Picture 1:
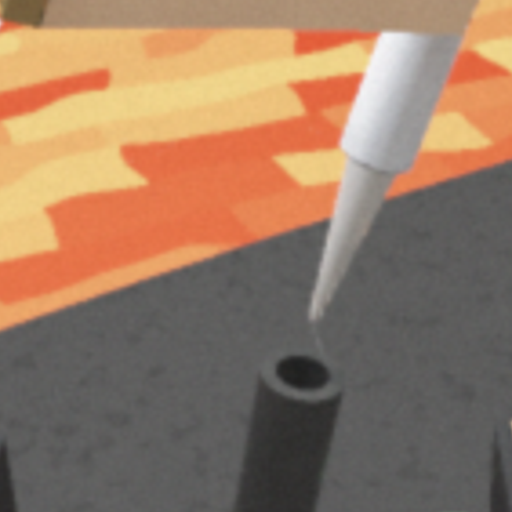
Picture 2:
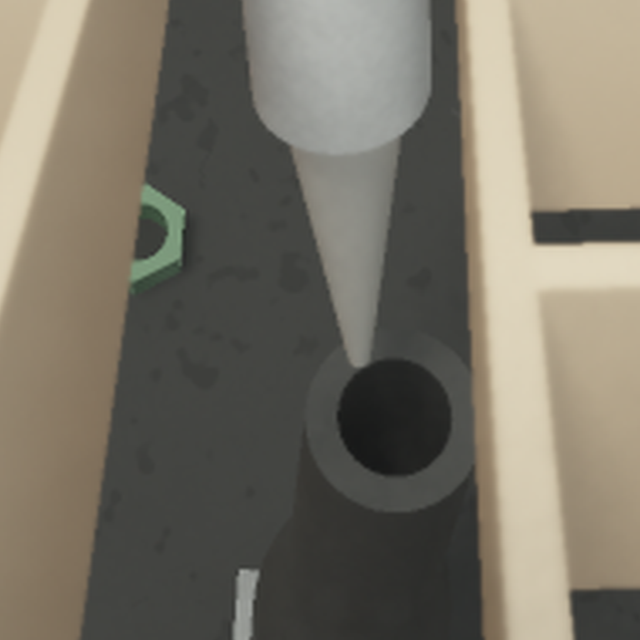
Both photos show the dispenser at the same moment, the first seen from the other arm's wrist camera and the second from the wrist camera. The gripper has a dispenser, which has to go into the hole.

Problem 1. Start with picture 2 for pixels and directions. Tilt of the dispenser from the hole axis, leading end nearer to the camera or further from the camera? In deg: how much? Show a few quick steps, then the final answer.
Leading end at [359, 357]
30 mm back along its center line: [344, 127]
If it were straight, that would be at [389, 185]
The difference has a component of 52.1 px further from the camera
At about 11.68 px/mm, that's 52.1 / 11.68 = 4.5 mm
Its tail end leans asin(4.5 / 30) = 9° that way, so its leading end points nearer to the camera
=> Nearer, 9°
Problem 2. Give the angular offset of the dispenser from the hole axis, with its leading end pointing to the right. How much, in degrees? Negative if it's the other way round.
8
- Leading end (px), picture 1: [314, 318]
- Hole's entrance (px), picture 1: [303, 372]
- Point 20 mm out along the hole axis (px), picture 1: [320, 287]
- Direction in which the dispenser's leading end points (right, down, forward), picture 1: [-0.33, 0.79, 0.51]
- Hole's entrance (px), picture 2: [394, 416]
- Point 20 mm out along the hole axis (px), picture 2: [416, 319]
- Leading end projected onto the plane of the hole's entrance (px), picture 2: [351, 403]
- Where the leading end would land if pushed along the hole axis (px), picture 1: [305, 359]
